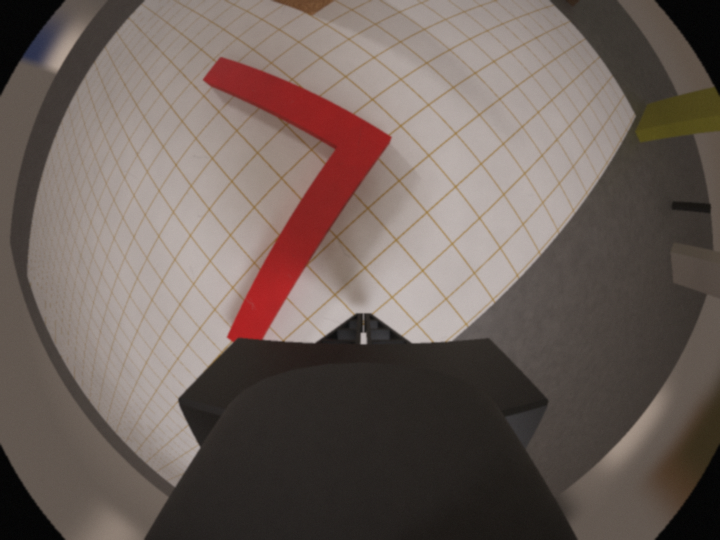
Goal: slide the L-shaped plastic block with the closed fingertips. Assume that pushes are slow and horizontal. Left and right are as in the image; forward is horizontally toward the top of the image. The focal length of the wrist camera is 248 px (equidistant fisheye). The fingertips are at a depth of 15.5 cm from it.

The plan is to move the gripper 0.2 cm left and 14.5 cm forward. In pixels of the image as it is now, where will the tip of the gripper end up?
(361, 89)

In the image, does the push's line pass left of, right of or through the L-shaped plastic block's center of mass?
Right of it

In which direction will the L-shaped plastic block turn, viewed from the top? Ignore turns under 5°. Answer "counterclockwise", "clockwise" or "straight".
counterclockwise
